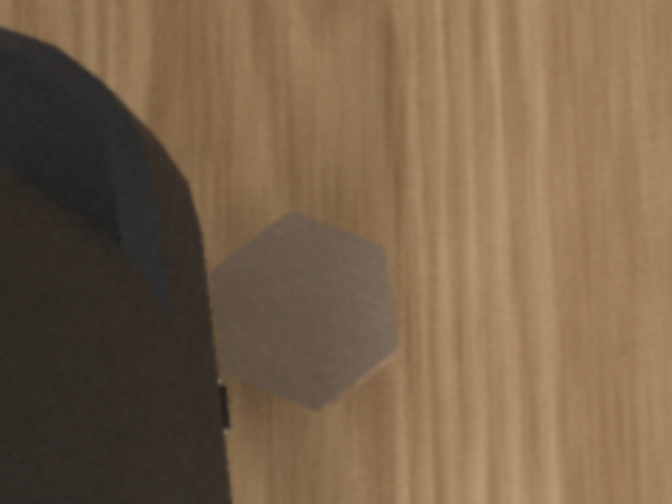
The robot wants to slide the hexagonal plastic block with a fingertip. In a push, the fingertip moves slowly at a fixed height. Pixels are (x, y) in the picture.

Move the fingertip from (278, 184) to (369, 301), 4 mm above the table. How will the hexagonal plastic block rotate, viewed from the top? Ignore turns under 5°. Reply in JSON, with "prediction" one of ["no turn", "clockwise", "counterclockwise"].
{"prediction": "clockwise"}
